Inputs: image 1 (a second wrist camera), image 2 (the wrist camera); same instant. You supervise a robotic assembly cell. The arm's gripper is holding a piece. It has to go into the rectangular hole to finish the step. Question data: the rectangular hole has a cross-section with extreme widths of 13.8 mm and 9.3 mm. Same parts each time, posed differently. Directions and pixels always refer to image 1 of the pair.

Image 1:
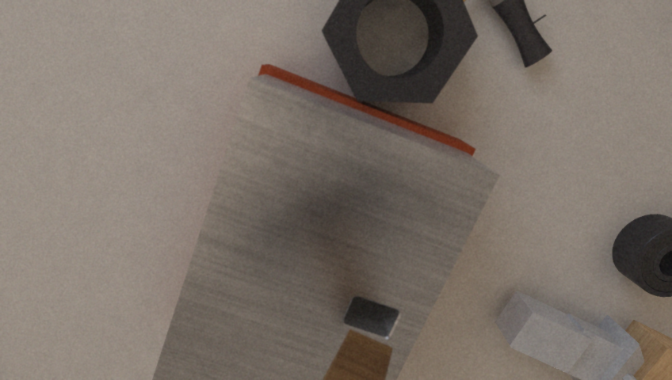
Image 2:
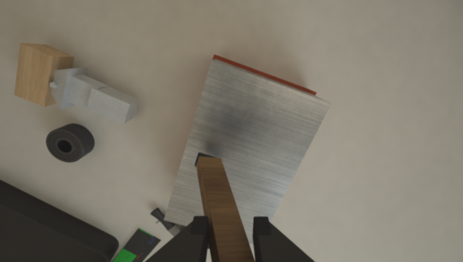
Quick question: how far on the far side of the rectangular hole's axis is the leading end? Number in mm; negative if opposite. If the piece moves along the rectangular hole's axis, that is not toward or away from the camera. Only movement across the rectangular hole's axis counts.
4
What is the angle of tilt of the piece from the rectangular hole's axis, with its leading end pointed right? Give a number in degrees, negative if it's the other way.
12
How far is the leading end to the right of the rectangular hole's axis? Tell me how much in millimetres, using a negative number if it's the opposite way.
-3
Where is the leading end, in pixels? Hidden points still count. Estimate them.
(366, 351)
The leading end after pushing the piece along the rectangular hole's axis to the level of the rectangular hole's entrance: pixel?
(364, 332)
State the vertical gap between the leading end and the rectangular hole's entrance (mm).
8 mm

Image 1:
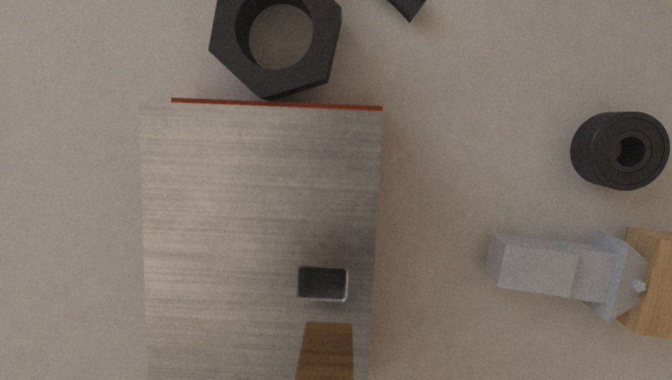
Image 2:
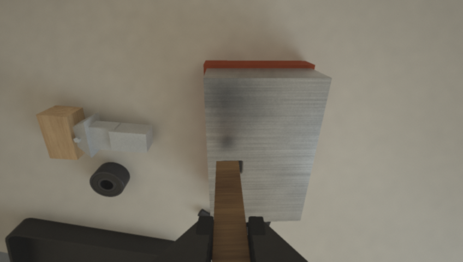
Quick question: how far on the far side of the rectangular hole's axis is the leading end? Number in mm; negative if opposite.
9
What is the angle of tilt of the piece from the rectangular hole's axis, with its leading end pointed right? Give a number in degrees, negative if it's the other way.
0
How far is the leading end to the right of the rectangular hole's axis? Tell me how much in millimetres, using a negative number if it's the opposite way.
3
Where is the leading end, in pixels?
(328, 335)
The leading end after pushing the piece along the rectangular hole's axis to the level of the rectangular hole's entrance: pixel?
(330, 315)
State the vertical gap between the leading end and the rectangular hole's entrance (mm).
12 mm

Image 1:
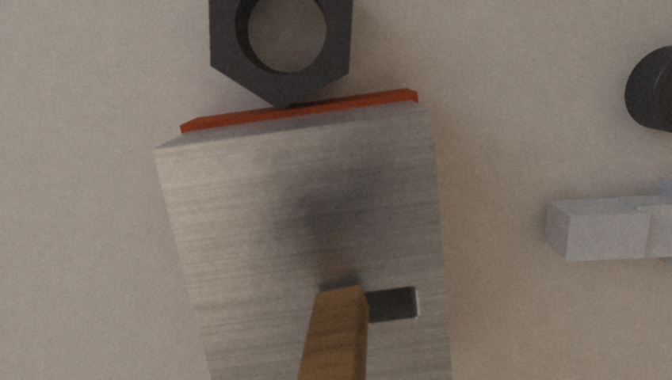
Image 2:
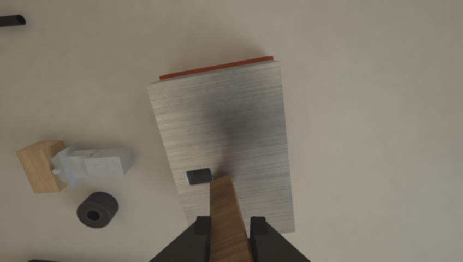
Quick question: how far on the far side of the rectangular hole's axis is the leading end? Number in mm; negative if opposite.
-5
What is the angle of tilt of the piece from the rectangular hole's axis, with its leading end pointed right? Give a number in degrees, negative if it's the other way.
8
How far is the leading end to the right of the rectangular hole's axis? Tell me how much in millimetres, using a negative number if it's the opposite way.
-12
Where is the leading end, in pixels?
(342, 301)
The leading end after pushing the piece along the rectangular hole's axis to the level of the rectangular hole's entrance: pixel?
(341, 295)
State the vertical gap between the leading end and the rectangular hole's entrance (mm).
3 mm

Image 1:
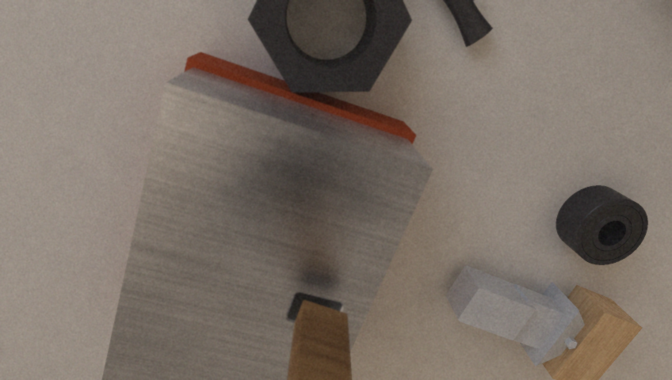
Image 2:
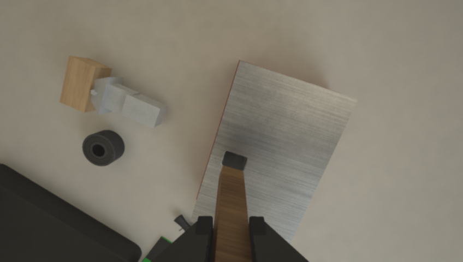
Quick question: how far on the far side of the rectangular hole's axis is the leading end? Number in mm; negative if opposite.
-4
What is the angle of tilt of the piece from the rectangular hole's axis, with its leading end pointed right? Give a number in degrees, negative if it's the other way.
3
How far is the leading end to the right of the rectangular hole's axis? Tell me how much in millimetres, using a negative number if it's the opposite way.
2
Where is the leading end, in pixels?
(320, 319)
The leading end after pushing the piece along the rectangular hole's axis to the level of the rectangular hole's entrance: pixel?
(319, 299)
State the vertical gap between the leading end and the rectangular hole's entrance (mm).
8 mm

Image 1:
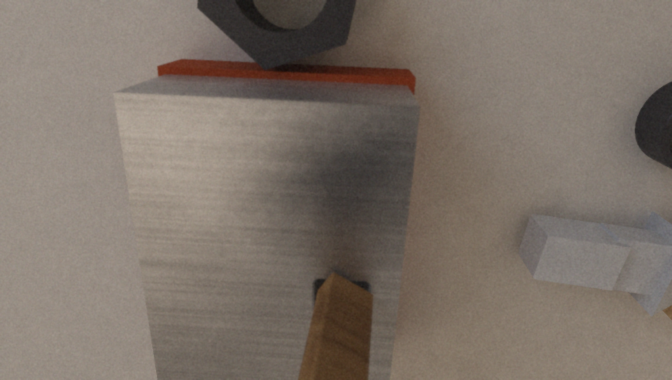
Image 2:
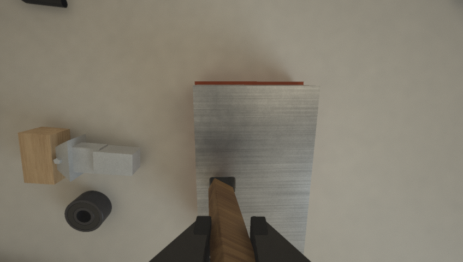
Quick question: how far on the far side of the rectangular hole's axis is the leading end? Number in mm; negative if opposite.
-2
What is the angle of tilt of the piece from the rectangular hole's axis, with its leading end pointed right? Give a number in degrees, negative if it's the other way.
4
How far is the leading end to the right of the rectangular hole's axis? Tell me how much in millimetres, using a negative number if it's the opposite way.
1
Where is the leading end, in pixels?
(345, 292)
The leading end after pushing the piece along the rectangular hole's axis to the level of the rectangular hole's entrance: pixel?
(345, 291)
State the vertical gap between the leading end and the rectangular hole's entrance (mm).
1 mm
